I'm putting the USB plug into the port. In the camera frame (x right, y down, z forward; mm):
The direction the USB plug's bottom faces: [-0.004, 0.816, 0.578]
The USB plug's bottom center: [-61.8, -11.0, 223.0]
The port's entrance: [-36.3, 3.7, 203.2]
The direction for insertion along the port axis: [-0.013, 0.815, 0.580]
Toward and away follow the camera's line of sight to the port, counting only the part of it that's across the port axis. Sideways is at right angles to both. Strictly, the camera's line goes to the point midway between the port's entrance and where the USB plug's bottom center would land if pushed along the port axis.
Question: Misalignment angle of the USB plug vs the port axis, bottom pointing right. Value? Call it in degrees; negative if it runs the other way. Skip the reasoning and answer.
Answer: 0

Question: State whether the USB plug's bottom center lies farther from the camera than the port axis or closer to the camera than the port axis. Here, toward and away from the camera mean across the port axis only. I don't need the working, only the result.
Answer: Farther

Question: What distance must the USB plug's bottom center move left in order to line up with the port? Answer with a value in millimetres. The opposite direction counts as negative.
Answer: -18
